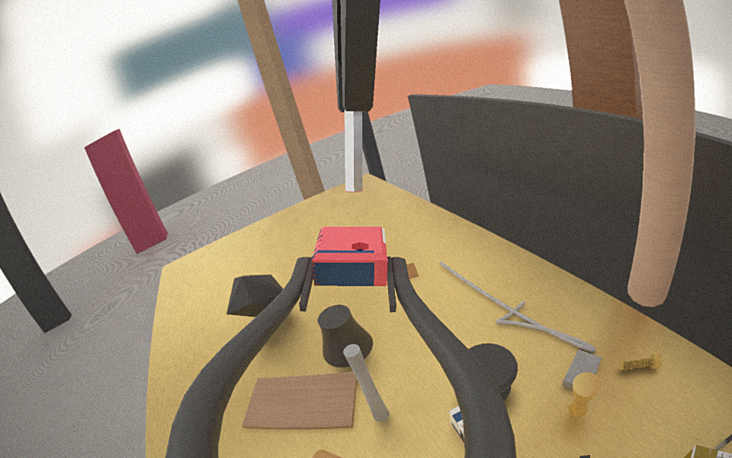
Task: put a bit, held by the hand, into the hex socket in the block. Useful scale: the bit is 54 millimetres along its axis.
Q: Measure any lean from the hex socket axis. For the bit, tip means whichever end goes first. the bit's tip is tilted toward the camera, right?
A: yes
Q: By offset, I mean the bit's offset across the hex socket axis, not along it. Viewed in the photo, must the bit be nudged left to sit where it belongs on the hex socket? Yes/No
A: No
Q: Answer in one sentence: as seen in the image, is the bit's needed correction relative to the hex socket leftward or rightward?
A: Its needed correction is rightward.
